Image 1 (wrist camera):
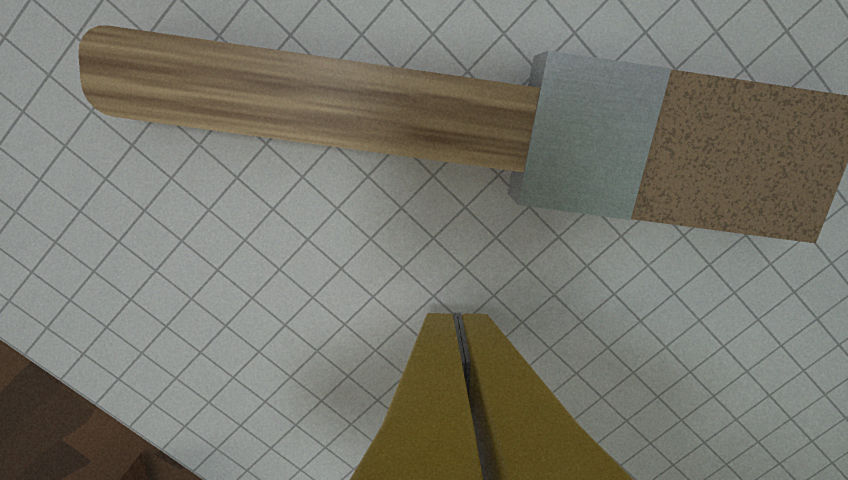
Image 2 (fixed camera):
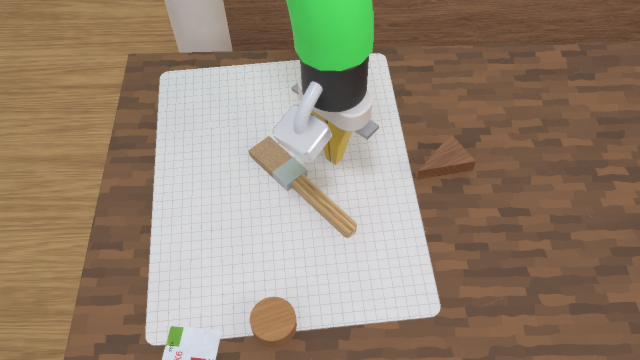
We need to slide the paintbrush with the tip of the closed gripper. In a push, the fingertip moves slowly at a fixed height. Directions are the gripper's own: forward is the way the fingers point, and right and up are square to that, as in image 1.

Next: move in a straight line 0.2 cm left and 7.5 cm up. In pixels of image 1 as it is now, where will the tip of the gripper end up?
(460, 12)

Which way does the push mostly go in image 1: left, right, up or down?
up

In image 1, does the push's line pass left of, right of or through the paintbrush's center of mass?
Left of it

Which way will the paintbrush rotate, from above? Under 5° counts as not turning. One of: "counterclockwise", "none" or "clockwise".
clockwise
